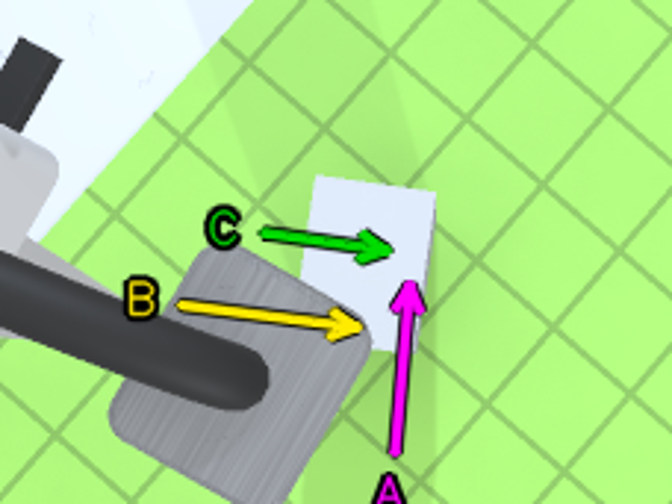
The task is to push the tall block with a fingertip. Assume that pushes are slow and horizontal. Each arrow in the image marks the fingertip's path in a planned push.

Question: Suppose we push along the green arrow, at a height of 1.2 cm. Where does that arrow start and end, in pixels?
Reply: From (264, 232) to (385, 250)

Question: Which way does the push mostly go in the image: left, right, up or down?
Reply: right

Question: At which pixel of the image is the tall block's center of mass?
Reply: (370, 272)

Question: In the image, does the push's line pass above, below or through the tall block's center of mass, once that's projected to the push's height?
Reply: Above it

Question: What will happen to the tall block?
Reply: It slides, and turns clockwise by about 40° (seen from above).
